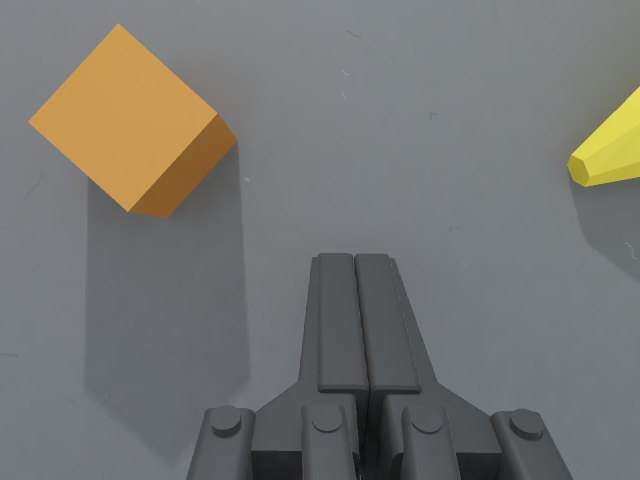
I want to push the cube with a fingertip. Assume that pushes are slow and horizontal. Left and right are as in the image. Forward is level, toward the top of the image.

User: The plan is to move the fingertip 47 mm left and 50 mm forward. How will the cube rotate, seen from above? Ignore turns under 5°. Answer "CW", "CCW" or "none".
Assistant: CCW

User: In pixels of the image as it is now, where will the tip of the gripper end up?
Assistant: (164, 100)
